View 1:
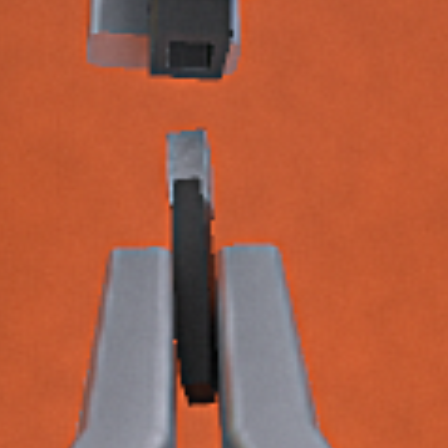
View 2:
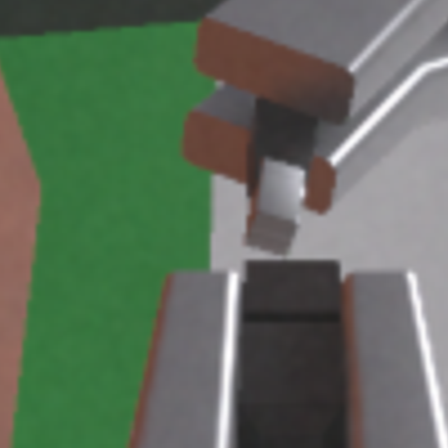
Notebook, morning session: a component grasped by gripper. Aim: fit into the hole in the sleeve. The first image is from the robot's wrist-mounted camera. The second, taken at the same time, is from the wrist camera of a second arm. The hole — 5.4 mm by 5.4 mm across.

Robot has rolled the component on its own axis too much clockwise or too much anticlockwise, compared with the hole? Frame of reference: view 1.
anticlockwise
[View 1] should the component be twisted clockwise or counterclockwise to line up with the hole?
clockwise
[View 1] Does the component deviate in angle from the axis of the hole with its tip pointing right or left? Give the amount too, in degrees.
1° left
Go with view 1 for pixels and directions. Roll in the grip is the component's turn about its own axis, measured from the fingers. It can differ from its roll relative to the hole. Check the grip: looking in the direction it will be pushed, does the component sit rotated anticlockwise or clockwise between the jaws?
It sits rotated anticlockwise between the jaws.
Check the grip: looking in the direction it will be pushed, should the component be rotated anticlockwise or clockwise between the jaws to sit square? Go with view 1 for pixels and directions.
It should be rotated clockwise between the jaws.
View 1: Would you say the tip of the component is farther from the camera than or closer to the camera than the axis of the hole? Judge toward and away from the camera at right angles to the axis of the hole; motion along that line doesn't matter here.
farther
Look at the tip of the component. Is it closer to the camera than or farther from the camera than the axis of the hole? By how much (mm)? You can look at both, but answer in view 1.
2.0 mm farther
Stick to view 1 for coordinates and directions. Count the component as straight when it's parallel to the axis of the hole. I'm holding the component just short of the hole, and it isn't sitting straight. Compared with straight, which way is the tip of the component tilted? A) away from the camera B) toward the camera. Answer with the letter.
A
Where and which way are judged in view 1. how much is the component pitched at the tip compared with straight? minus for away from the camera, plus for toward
-3°
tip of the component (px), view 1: [188, 141]
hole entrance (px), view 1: [190, 56]
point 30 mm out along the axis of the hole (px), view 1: [194, 264]
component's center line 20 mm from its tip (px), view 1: [194, 280]
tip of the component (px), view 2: [271, 234]
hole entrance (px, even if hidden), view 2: [291, 298]
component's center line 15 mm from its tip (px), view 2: [279, 159]
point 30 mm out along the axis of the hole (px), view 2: [291, 144]
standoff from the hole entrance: 11.6 mm
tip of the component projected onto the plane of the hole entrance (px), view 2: [270, 298]
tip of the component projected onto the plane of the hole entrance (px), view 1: [187, 66]
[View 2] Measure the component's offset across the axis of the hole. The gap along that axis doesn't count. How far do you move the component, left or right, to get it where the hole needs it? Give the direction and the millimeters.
2.1 mm right
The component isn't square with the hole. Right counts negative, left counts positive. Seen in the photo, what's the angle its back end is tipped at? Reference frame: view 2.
-3°
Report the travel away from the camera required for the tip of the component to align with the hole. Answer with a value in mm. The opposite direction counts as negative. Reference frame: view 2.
-0.1
